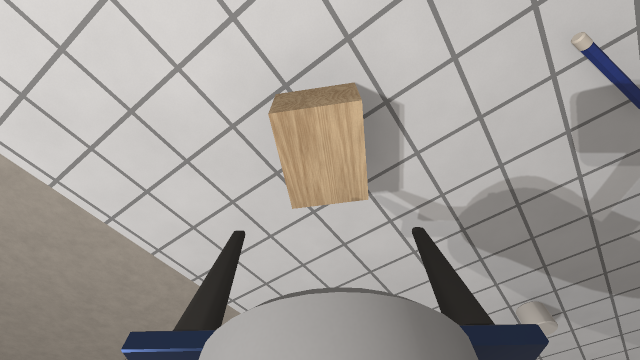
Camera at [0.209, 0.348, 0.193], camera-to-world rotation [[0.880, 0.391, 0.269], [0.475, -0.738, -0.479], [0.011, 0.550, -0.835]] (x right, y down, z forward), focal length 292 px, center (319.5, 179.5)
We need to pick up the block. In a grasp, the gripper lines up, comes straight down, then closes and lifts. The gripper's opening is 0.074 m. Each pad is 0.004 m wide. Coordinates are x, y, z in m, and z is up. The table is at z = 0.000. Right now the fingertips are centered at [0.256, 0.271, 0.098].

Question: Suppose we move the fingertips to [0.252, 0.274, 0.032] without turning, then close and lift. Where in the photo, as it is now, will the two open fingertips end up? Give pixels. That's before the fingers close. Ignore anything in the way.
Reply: [263, 153] and [382, 151]

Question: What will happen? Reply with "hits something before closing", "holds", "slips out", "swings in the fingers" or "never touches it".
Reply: holds
